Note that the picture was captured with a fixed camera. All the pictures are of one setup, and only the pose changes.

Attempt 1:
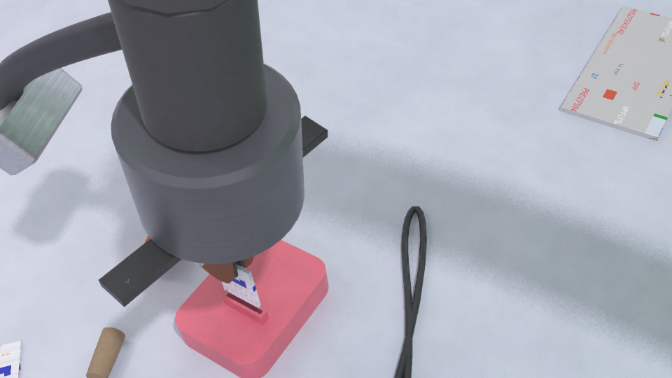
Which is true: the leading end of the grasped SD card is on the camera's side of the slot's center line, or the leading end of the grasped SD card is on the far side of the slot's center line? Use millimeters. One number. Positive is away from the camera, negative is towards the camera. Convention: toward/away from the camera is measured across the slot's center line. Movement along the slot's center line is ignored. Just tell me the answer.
0.0

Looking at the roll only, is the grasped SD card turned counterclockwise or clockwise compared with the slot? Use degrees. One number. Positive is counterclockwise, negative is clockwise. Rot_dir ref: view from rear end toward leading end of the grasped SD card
0

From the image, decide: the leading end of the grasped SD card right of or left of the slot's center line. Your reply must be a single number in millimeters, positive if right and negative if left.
0.0
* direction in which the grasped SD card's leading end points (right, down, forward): [0.09, 0.67, 0.74]

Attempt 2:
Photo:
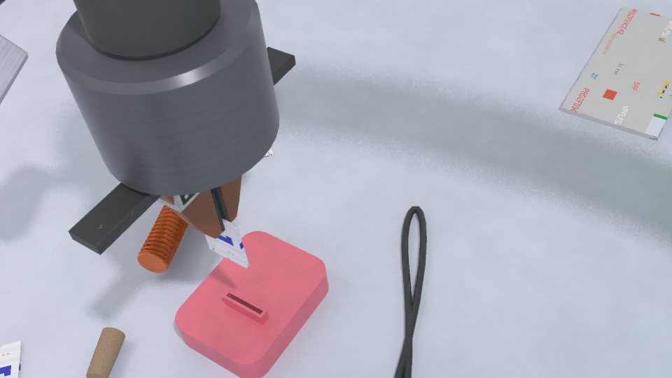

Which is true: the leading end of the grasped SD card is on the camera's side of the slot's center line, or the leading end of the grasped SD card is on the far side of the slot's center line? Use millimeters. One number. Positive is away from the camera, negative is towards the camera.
0.0

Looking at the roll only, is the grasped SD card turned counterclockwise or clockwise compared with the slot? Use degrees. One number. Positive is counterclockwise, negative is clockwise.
0

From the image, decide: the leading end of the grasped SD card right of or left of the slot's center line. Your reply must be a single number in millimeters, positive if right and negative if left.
0.0
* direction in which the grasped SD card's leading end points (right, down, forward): [0.08, 0.67, 0.74]
